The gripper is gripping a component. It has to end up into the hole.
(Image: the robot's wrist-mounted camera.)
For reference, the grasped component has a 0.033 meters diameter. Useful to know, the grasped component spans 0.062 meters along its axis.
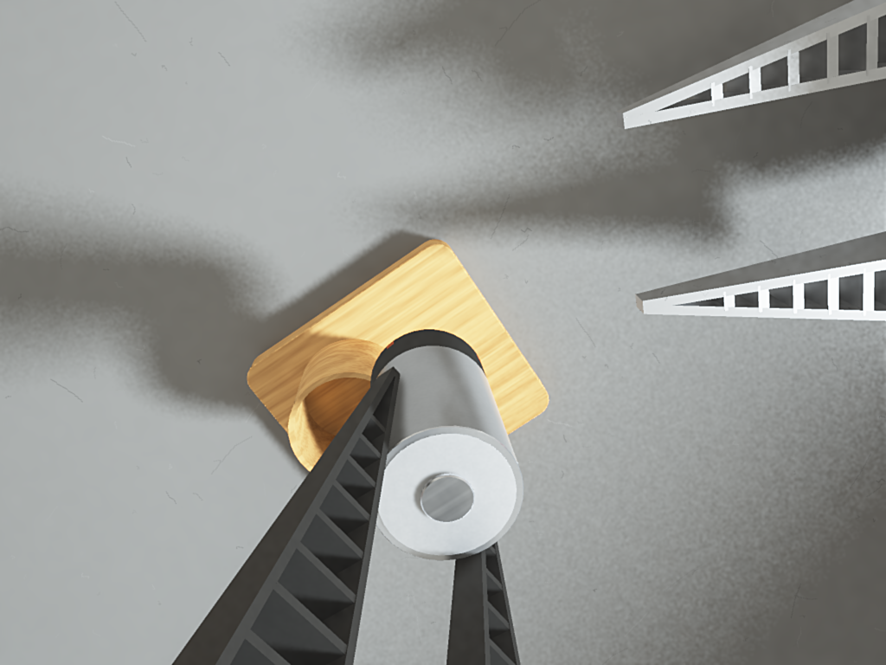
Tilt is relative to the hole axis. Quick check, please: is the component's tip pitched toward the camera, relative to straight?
Yes

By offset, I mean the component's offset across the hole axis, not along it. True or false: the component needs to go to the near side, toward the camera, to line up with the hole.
False

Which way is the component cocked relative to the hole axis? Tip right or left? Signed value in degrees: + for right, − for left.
-1

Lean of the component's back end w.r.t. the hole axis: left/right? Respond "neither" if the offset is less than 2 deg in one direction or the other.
neither

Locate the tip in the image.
[427, 382]

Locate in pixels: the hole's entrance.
[350, 429]

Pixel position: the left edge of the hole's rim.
[293, 431]

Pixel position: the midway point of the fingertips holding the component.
[432, 424]

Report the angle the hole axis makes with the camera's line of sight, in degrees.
24

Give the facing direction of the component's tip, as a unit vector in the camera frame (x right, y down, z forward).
[-0.10, -0.35, 0.93]

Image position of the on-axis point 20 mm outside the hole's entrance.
[347, 459]

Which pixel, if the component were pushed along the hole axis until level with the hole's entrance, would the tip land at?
[426, 371]

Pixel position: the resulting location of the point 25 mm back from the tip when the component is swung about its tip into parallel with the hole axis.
[433, 416]
